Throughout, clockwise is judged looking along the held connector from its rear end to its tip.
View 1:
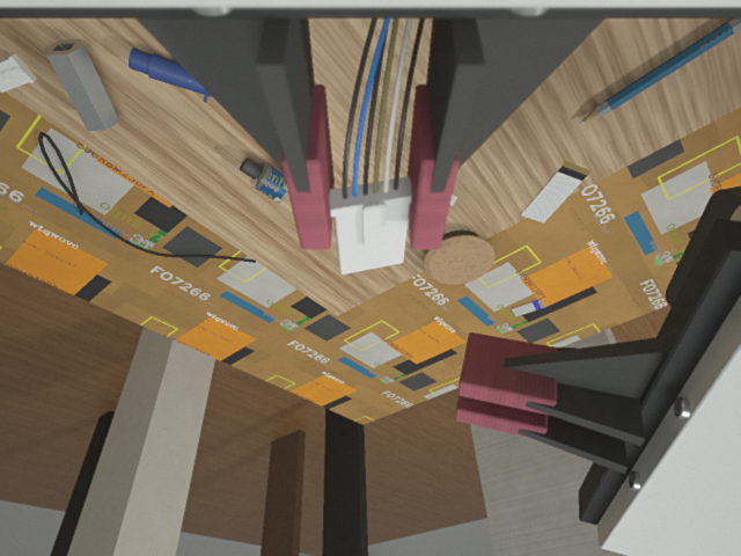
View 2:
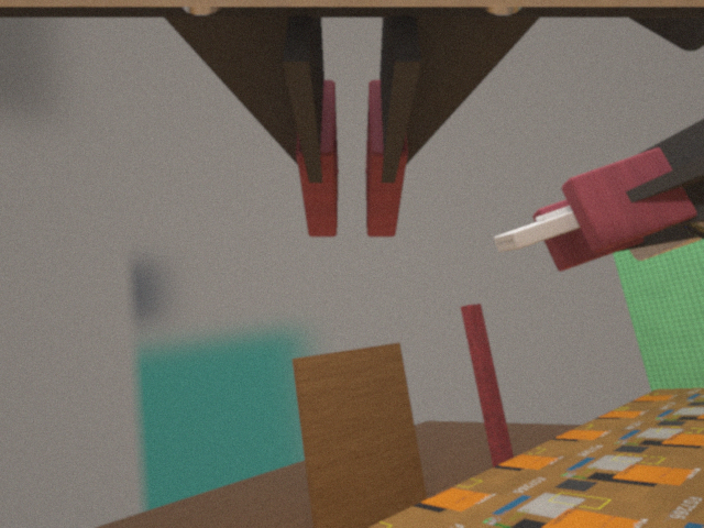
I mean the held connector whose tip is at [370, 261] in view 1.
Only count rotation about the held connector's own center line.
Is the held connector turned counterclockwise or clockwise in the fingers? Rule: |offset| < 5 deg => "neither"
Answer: counterclockwise
